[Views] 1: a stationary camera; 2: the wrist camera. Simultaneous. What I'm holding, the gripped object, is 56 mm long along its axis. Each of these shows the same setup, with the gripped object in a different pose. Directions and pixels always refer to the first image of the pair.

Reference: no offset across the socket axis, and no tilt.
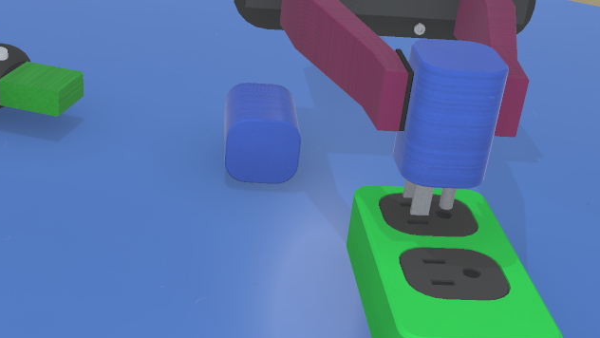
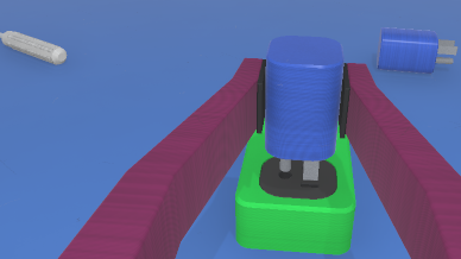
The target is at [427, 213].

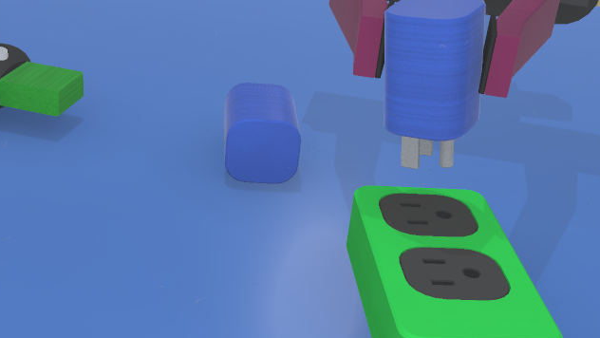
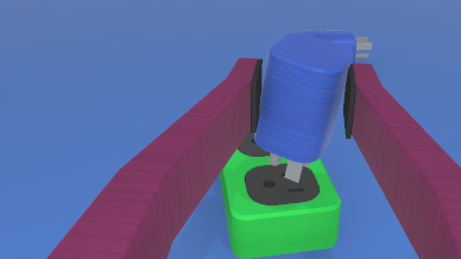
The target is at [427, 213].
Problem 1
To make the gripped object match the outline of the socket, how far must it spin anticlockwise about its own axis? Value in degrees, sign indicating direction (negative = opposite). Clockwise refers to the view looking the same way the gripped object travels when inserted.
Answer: 34
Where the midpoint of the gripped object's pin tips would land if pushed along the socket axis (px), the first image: [423, 200]
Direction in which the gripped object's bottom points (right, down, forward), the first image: [0.06, 0.87, 0.48]
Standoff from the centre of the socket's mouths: 15.3 mm

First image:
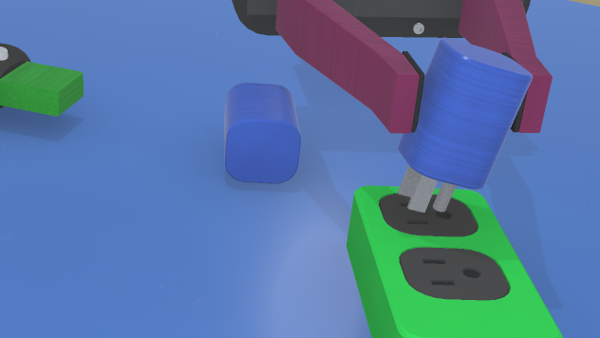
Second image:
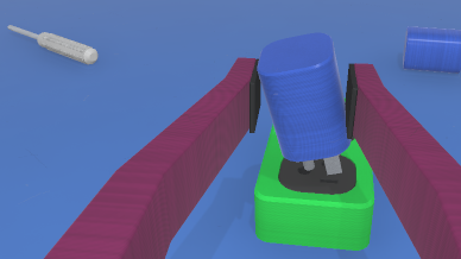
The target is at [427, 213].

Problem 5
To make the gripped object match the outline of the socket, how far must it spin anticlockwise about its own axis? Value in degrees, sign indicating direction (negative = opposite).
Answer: -3
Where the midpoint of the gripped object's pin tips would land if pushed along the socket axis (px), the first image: [422, 213]
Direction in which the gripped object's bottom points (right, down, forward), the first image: [-0.30, 0.86, 0.41]
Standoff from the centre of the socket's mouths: 3.1 mm

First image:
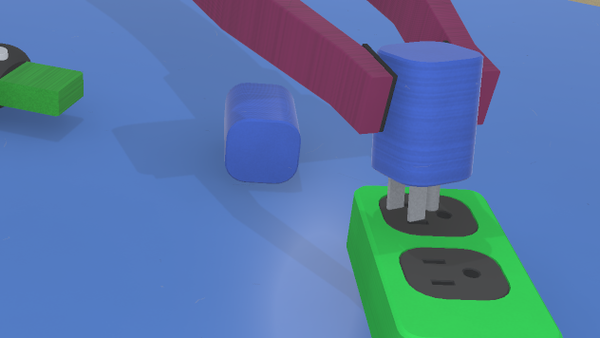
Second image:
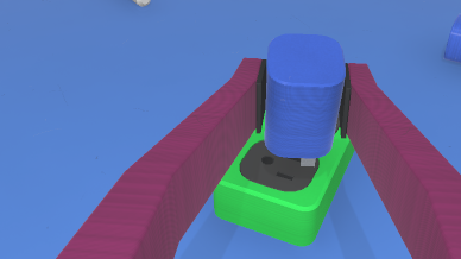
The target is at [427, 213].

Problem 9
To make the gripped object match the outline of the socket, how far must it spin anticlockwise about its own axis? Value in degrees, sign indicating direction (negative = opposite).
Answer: -22
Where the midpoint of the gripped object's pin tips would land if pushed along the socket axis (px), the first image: [415, 220]
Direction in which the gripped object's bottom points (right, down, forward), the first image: [0.00, 0.92, 0.40]
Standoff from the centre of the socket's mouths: 3.5 mm

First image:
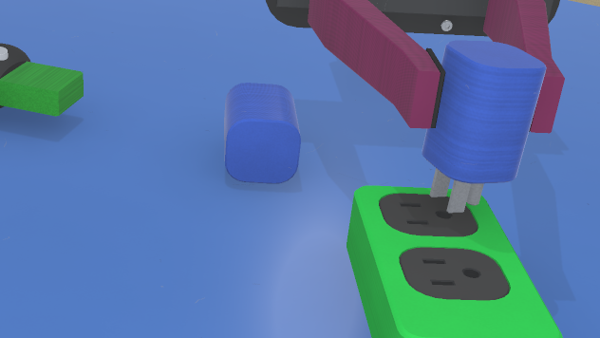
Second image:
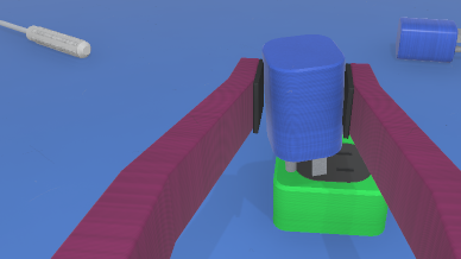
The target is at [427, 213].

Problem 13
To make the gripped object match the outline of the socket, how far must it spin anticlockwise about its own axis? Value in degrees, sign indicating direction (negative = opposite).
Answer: -16
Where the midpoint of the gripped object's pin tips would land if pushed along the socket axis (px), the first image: [458, 205]
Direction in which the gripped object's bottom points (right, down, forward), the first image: [-0.13, 0.87, 0.47]
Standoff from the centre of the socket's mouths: 0.6 mm

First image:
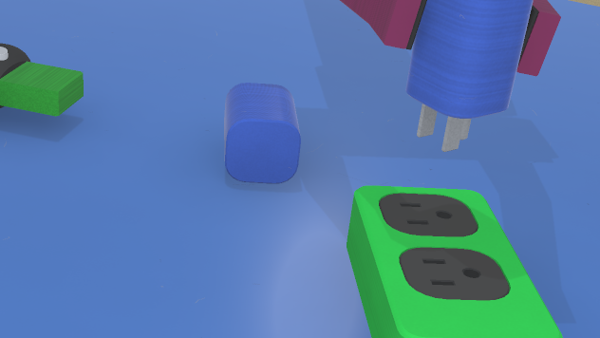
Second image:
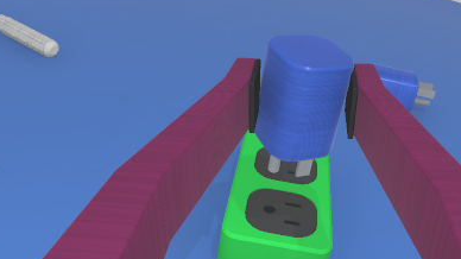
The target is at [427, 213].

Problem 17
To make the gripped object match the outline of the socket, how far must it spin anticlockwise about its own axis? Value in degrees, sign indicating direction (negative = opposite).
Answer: -30
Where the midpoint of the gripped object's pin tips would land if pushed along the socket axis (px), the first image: [433, 209]
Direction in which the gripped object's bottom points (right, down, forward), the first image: [-0.08, 0.85, 0.52]
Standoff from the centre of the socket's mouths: 27.2 mm
